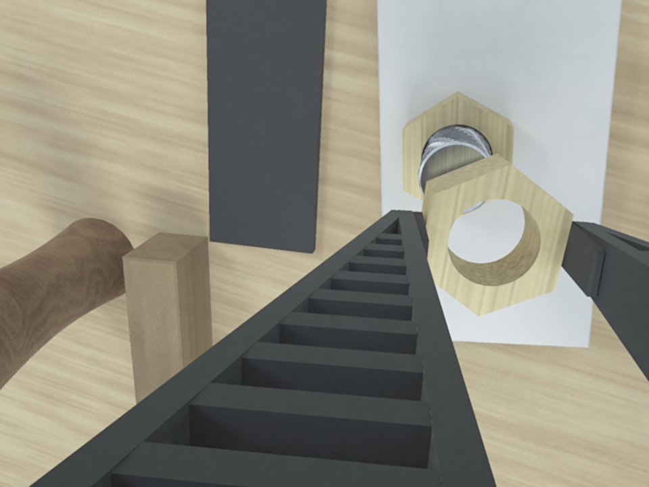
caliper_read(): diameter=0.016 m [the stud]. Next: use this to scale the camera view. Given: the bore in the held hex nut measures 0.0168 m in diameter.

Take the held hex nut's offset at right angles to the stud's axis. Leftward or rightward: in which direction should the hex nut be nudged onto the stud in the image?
Leftward
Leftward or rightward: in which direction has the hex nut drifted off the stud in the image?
Rightward
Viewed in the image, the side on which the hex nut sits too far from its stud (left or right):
Right
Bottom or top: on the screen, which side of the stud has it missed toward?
bottom
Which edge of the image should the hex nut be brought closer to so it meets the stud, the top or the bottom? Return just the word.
top
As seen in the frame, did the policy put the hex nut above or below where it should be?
Below
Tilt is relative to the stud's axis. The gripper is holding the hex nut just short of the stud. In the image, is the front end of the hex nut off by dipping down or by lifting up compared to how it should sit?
down
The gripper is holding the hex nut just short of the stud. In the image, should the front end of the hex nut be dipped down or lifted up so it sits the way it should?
up
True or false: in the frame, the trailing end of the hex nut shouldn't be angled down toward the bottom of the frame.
False
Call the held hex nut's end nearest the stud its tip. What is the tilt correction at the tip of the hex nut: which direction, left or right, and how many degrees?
Right, 7°
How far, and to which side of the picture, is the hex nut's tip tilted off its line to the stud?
7° to the left
